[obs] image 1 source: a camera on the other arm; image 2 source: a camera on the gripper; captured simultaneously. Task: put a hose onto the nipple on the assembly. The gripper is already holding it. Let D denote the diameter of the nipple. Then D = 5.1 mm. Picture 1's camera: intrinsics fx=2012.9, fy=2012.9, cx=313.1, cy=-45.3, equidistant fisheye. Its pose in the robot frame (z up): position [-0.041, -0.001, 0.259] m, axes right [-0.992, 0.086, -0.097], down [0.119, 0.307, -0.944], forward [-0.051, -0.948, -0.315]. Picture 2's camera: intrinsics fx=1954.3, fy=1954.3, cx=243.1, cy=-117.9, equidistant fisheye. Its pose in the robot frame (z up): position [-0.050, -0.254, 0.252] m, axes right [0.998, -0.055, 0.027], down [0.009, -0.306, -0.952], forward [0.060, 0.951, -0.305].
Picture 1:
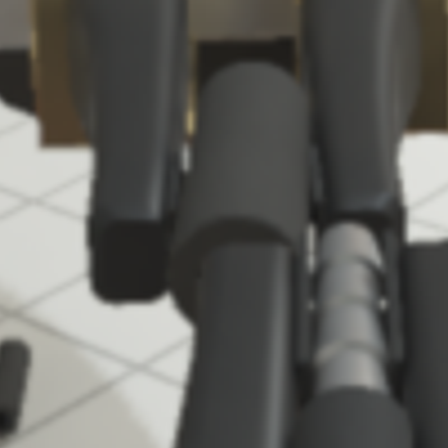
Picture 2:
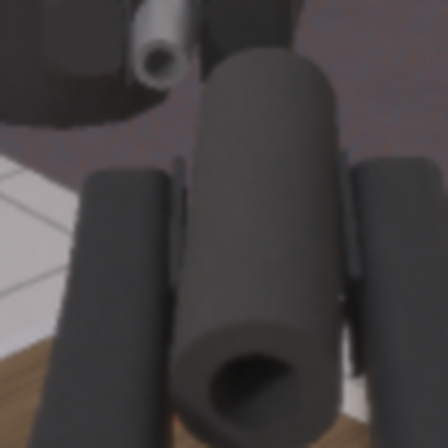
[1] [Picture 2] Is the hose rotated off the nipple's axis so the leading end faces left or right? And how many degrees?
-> 0.0 deg
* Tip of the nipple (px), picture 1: (346, 250)
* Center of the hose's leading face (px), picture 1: (236, 280)
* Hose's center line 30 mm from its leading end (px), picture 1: (251, 135)
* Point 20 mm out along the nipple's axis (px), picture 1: (343, 149)
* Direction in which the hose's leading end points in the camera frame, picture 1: [0.00, 0.26, -0.97]
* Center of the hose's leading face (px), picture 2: (268, 107)
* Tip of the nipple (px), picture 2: (160, 64)
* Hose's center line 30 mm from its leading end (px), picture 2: (258, 346)
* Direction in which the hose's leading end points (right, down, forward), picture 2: [0.03, -0.36, 0.93]
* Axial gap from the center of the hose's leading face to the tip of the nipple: 1.7 mm
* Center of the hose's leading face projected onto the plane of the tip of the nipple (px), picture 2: (268, 96)
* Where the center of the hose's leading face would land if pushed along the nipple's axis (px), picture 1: (236, 290)
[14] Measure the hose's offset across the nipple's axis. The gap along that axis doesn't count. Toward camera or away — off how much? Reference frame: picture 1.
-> 3.3 mm away from the camera.
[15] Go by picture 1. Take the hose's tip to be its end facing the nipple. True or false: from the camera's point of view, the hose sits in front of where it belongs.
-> False
